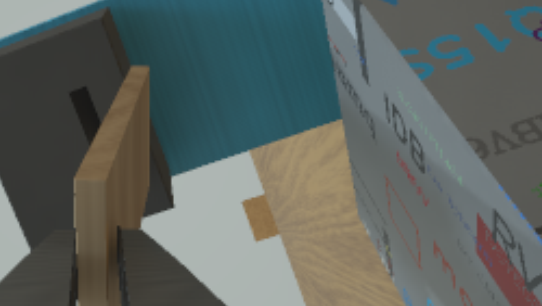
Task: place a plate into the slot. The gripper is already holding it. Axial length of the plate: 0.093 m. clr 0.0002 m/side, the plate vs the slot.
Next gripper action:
Swing the plate's rear end 4.5 deg to the right and 2.6 deg nearer to the camera, pivoting on its leading end. Turn it 20.2 deg anticlockwise, as seen from its rear end. Shift the plate 11.6 mm to the left and 8.3 mm further from the camera. Then guide it straight in.
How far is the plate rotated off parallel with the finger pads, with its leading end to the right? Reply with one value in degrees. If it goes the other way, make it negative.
8.8
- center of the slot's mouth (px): x=99, y=144
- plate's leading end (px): x=140, y=126
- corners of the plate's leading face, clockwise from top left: x=131, y=66, x=149, y=66, x=149, y=184, x=132, y=183
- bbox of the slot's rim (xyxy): [68, 86, 129, 201]
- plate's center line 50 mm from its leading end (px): x=121, y=187
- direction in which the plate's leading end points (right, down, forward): [0.15, -0.29, 0.95]
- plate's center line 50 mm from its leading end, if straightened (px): x=139, y=181
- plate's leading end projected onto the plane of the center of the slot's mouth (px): x=140, y=123
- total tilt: 5.2 deg
